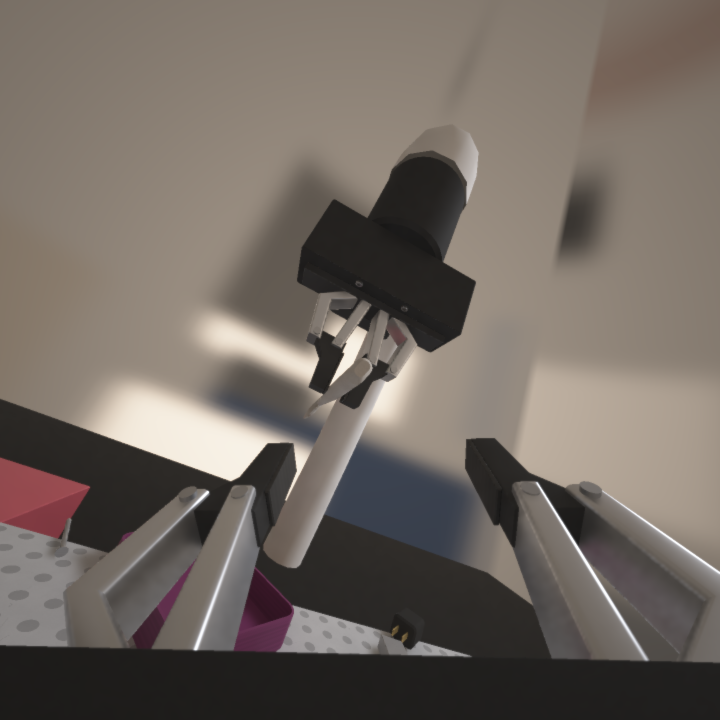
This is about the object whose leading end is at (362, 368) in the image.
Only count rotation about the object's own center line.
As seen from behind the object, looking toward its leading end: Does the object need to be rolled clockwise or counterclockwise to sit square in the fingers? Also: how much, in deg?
clockwise, 18°
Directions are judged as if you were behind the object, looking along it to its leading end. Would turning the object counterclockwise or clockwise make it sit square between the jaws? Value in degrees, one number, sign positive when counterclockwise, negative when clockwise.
-18
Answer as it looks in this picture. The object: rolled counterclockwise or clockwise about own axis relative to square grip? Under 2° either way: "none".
clockwise
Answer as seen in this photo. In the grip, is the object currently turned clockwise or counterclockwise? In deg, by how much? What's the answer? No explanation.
clockwise, 18°
